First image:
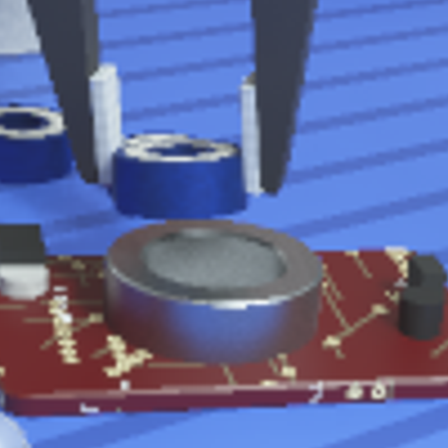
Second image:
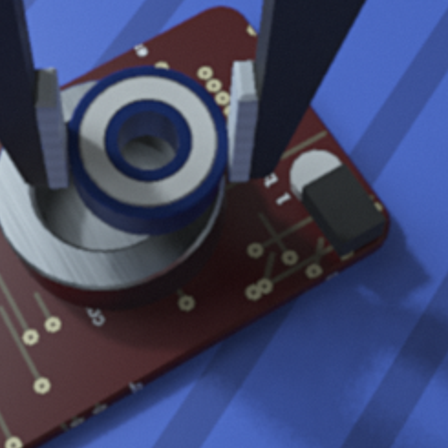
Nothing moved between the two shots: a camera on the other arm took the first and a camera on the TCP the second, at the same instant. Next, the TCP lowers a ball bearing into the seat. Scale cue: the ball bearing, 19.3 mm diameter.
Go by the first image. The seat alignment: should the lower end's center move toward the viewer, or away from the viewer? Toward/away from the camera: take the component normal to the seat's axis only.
toward

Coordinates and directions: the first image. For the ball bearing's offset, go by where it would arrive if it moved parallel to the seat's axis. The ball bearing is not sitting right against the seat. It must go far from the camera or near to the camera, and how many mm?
Near to the camera, by 3 mm.

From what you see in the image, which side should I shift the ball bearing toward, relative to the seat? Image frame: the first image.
The right

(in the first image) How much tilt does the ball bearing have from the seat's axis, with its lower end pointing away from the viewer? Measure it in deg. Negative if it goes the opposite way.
-10

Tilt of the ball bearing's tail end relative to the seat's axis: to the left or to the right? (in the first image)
left

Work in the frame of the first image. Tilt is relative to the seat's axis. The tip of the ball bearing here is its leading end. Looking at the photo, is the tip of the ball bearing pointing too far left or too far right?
It's pointing too far right.
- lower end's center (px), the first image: (181, 206)
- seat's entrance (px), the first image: (215, 258)
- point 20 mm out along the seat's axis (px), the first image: (226, 126)
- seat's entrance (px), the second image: (106, 178)
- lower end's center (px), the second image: (147, 162)
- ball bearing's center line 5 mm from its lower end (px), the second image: (147, 149)
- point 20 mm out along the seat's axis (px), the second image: (81, 102)
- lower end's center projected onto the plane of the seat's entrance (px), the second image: (152, 184)
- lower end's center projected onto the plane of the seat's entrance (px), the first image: (177, 247)
